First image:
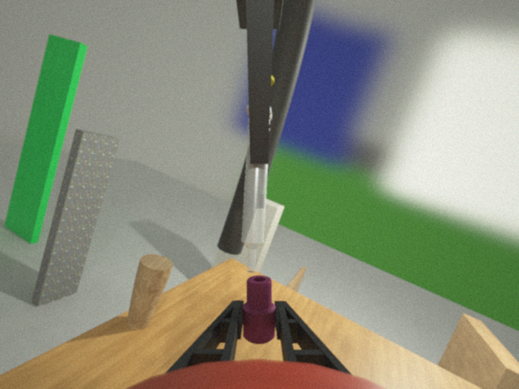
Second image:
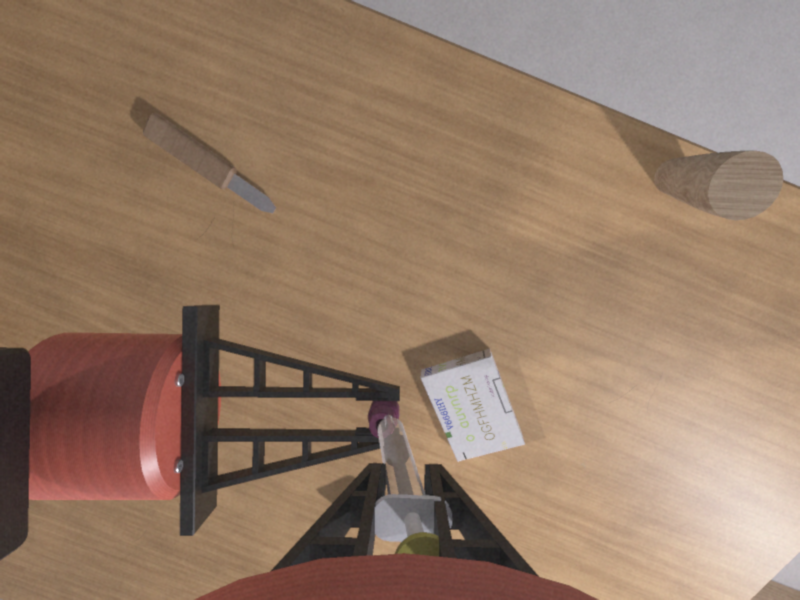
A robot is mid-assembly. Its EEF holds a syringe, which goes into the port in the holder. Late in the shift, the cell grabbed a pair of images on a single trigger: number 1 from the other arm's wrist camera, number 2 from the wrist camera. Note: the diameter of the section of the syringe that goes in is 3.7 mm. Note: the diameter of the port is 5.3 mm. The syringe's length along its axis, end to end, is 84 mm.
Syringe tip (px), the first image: (251, 271)
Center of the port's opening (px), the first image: (259, 279)
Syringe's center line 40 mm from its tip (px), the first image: (256, 177)
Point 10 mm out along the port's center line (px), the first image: (259, 255)
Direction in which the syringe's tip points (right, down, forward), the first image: [-0.05, 1.00, -0.08]
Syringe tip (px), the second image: (388, 418)
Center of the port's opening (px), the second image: (381, 425)
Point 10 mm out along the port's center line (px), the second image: (380, 433)
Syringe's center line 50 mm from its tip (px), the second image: (402, 479)
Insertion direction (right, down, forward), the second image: [0.01, 0.00, 1.00]
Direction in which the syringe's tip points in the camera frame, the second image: [-0.11, -0.05, 0.99]
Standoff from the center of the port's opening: 2.3 mm
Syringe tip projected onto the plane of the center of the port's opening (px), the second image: (388, 416)
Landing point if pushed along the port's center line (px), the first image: (251, 277)
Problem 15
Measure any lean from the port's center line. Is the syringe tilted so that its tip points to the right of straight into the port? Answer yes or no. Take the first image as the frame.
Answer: no
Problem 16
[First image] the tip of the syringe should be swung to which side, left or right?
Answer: right
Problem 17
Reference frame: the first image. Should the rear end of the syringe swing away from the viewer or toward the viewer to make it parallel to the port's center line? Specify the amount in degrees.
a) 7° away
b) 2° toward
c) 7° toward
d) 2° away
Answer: c
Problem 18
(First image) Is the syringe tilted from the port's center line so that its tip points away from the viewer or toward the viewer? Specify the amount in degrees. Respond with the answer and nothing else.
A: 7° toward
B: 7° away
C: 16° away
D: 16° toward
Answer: A
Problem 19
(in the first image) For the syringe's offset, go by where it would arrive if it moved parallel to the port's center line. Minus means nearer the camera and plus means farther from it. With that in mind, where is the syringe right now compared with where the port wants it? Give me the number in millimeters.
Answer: +2.7 mm
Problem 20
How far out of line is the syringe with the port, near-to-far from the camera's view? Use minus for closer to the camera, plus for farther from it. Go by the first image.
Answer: +2.7 mm
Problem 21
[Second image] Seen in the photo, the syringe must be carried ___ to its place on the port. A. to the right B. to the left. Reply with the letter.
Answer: B
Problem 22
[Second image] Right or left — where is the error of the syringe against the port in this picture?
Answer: Right
